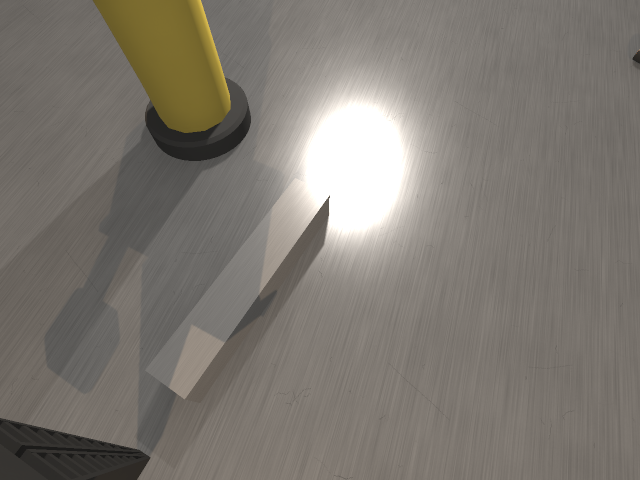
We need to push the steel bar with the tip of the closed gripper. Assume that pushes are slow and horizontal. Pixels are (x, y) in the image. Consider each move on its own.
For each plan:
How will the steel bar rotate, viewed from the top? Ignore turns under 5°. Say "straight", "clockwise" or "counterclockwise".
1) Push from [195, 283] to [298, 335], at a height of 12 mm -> counterclockwise
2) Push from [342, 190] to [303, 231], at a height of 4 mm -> straight
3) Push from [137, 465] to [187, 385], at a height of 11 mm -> straight
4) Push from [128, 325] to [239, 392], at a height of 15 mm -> counterclockwise
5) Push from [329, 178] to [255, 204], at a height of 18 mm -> counterclockwise
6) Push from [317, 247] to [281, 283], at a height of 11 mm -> straight
